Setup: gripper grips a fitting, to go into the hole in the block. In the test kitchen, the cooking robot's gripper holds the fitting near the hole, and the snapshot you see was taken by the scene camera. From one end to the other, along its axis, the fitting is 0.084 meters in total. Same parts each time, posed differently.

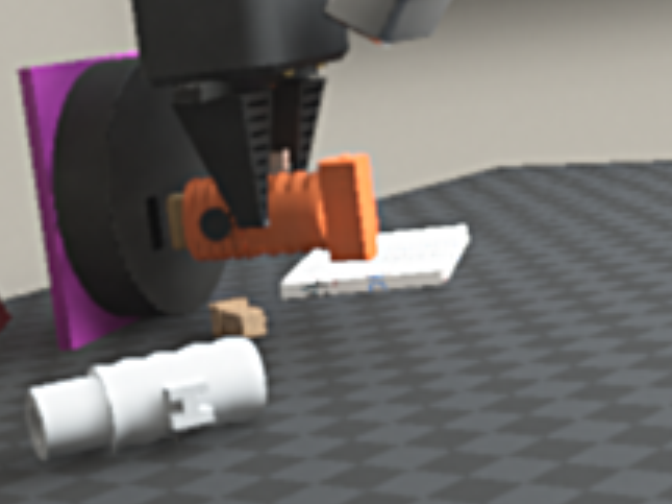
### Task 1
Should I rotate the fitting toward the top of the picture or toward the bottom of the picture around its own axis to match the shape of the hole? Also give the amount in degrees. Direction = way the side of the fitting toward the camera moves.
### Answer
0°
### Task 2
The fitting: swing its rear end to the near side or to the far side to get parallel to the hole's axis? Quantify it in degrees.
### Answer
0°
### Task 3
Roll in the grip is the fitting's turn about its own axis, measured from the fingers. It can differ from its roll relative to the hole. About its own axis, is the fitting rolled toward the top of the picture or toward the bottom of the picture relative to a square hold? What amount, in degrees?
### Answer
0°
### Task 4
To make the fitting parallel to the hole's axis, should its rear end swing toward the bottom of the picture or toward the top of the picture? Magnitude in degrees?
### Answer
0°
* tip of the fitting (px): (175, 222)
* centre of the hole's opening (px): (154, 223)
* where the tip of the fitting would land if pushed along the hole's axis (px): (154, 223)
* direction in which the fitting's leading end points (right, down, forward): [-0.92, 0.06, 0.38]

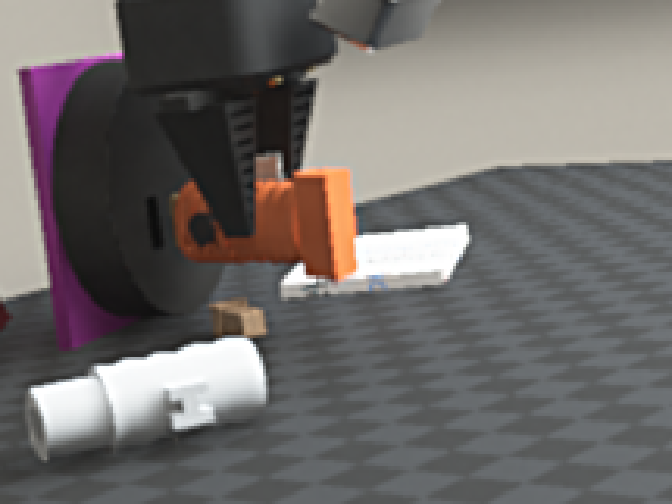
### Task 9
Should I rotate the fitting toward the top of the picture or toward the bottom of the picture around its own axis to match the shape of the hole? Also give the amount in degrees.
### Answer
up, 1°
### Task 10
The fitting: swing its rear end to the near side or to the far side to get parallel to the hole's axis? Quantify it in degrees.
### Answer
far side, 16°
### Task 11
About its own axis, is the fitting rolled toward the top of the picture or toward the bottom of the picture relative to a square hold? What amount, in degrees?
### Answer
0°
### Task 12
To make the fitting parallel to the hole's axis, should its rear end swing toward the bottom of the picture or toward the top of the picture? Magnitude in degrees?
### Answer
up, 4°
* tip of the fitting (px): (180, 220)
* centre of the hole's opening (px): (154, 223)
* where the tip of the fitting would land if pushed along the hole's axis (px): (159, 221)
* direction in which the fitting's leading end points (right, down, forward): [-0.79, -0.02, 0.61]

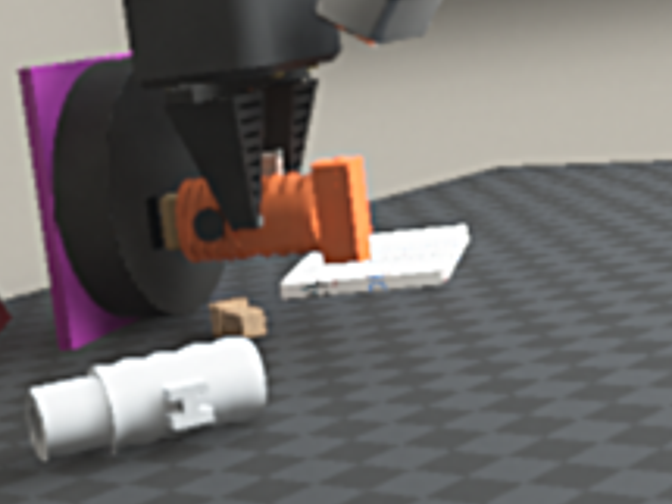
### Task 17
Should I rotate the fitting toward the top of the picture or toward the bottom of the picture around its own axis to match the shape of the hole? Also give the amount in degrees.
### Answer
0°
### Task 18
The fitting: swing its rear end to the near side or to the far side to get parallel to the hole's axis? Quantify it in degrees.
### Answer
0°
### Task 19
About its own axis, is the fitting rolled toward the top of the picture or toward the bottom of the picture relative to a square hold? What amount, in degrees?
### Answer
0°
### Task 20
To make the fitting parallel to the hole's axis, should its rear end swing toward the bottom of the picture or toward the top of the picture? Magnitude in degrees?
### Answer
0°
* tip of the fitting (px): (168, 222)
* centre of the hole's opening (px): (154, 223)
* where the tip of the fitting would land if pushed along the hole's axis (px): (154, 223)
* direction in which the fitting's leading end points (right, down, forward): [-0.92, 0.05, 0.38]

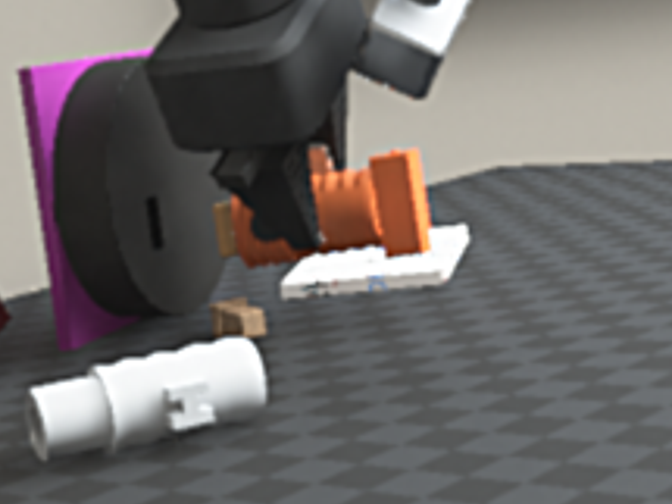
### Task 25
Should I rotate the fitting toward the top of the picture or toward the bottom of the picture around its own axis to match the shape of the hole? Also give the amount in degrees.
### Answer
down, 4°
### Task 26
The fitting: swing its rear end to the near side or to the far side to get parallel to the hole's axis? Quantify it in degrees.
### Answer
near side, 4°
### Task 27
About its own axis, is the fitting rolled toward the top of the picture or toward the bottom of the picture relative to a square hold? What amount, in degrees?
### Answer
up, 30°
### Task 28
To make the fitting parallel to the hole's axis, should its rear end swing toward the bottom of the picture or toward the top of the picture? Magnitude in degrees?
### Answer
down, 4°
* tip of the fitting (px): (221, 230)
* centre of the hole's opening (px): (154, 223)
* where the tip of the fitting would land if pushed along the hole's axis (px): (158, 235)
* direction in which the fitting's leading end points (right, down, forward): [-0.94, 0.13, 0.32]

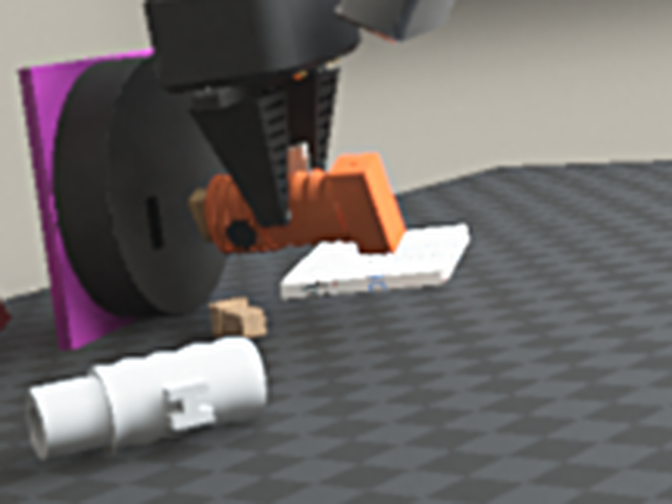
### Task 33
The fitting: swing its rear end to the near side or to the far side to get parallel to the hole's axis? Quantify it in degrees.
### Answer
far side, 4°
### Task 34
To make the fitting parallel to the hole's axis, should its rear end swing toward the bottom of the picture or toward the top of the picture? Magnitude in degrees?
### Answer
0°
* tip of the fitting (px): (201, 216)
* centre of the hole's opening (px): (154, 223)
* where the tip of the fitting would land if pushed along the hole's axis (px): (171, 218)
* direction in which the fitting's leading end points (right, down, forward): [-0.90, 0.05, 0.44]

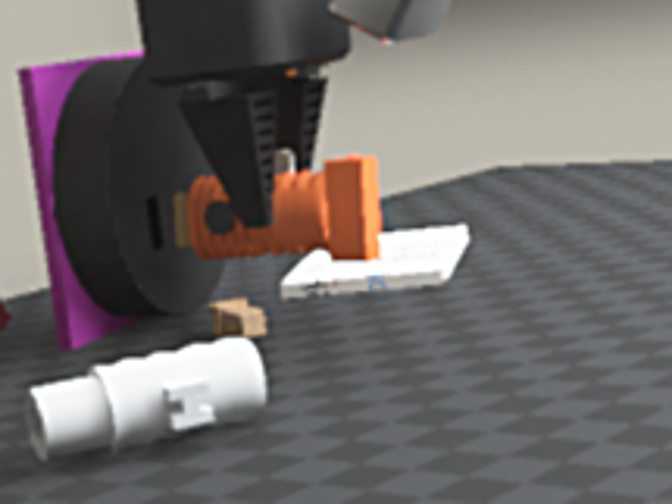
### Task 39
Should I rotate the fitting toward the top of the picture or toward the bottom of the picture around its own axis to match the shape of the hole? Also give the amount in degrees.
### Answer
down, 8°
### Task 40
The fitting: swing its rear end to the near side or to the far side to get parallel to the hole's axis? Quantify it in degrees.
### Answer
far side, 1°
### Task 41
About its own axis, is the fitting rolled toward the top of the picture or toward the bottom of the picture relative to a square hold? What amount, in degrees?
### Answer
up, 8°
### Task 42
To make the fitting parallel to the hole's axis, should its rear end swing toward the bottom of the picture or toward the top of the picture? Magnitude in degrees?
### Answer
up, 1°
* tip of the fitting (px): (180, 220)
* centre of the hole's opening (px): (154, 223)
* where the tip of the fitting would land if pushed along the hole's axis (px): (157, 221)
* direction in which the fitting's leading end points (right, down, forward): [-0.92, 0.05, 0.40]

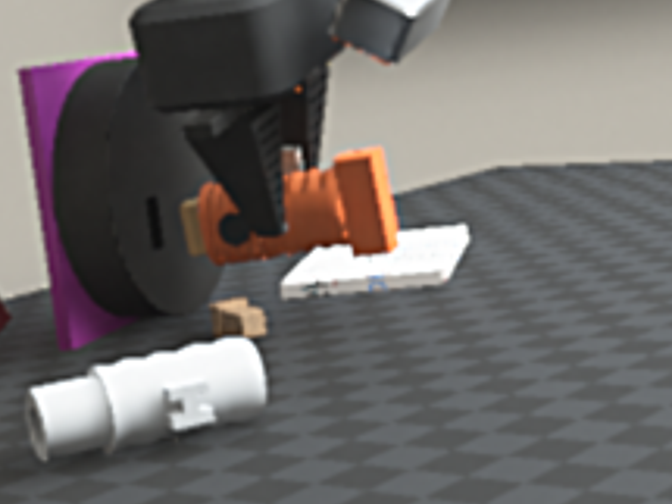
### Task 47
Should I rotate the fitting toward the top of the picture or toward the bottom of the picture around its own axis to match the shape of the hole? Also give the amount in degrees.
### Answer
up, 4°
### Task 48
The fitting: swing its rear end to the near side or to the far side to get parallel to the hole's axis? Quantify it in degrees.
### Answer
near side, 3°
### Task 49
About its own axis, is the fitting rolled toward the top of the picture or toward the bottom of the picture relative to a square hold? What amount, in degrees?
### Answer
up, 8°
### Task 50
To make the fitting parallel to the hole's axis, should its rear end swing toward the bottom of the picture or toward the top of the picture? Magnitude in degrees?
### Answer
down, 4°
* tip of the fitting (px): (189, 228)
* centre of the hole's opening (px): (154, 223)
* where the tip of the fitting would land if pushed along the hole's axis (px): (156, 231)
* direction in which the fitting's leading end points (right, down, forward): [-0.94, 0.13, 0.32]
